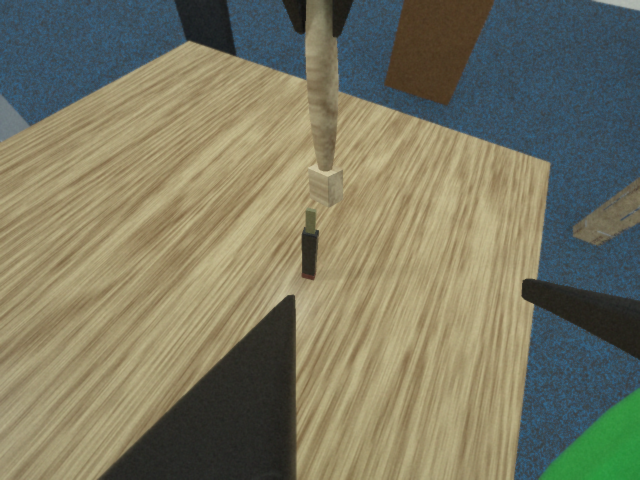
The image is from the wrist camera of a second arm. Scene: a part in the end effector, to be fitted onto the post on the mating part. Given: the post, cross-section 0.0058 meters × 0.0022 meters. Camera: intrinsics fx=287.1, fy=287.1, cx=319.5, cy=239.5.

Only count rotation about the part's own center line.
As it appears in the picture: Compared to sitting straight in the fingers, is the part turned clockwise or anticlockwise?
clockwise
